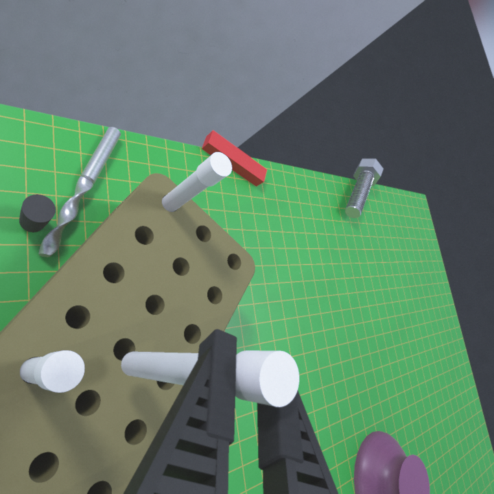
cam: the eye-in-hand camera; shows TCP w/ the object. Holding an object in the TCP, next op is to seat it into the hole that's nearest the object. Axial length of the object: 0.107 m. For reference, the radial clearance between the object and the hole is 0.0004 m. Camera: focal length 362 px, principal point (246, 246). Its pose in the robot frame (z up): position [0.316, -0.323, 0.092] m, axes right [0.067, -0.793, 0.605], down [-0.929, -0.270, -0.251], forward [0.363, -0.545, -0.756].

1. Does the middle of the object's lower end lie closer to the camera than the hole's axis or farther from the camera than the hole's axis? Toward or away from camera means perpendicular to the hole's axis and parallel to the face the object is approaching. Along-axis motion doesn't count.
Closer
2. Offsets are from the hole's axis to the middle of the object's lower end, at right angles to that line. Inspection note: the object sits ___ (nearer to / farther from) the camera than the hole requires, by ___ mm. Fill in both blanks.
Nearer to, 2.9 mm
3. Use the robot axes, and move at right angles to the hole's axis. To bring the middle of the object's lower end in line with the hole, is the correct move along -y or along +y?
-y
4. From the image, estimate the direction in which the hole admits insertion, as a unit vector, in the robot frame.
[0.00, 0.00, -1.00]
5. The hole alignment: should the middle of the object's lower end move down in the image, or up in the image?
Up
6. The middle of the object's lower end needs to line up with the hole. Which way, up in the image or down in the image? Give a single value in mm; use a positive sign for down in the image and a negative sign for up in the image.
-7.1
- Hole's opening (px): (124, 349)
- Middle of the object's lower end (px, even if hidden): (132, 363)
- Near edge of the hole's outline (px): (113, 350)
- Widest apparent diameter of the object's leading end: 22 px
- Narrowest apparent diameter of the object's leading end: 20 px
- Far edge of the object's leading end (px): (142, 362)
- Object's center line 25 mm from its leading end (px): (152, 365)
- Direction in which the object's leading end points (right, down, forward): [-0.60, 0.21, 0.77]
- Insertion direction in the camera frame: [-0.61, 0.25, 0.76]
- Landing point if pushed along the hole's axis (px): (118, 363)
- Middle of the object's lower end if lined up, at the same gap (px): (138, 348)
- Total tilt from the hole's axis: 2°
